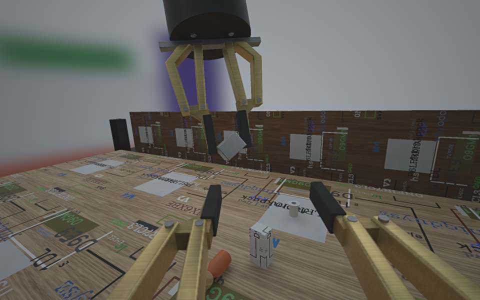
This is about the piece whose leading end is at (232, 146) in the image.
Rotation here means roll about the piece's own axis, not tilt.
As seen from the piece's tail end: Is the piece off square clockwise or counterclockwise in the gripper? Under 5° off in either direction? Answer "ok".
Clockwise

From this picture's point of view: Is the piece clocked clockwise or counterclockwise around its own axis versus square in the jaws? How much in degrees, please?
Counterclockwise, 32°

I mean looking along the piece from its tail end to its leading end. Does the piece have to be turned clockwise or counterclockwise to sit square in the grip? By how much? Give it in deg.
Counterclockwise, 32°

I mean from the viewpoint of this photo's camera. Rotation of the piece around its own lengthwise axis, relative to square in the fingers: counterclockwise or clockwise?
Counterclockwise
